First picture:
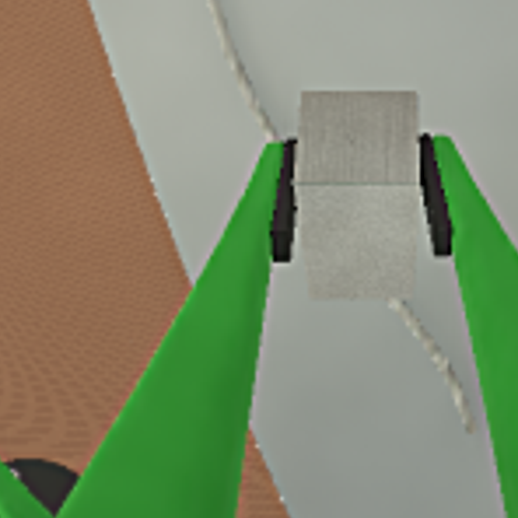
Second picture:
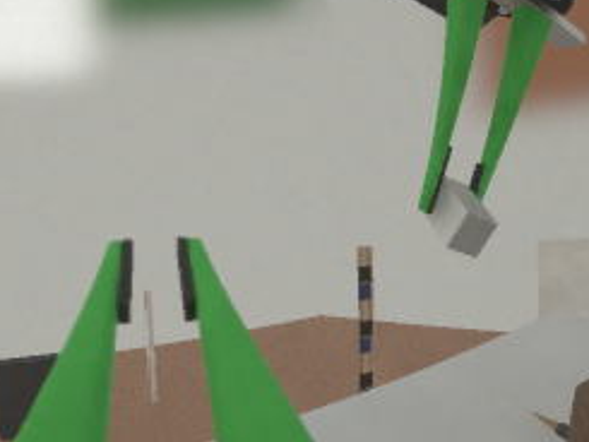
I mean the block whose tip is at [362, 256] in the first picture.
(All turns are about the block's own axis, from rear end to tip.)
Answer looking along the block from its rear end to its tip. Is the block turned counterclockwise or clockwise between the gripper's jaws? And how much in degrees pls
Clockwise, 3.0°
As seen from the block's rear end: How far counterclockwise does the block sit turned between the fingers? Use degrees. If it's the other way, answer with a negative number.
-3.0
